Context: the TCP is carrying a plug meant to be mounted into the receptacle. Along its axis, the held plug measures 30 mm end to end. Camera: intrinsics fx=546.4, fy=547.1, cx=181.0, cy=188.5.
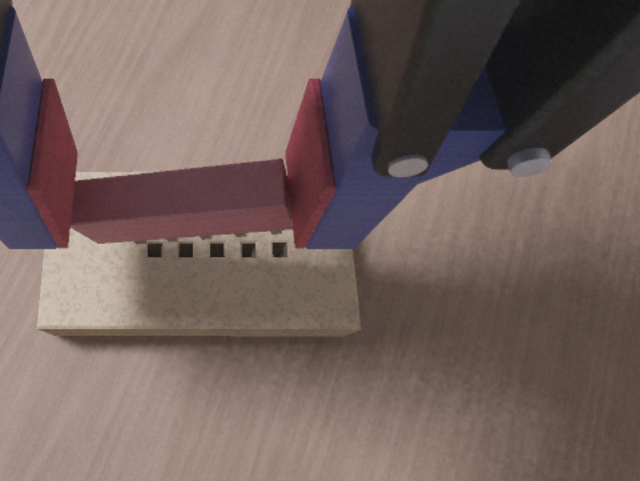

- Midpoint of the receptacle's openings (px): [217, 249]
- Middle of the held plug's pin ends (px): [207, 234]
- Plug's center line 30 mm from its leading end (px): [170, 192]
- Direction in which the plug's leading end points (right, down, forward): [0.27, 0.33, 0.91]
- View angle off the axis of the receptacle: 14°
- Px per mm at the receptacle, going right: 3.9
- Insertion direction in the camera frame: [0.03, 0.35, 0.94]
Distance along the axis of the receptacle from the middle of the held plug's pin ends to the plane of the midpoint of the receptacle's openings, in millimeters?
Unclear from nearly end-on: about 2 to 17 mm. A side view would help.
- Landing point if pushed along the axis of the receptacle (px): [206, 248]
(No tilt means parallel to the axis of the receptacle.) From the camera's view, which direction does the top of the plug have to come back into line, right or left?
Right
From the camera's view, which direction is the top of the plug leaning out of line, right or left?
Left
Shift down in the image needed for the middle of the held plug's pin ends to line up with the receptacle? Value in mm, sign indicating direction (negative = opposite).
0.2
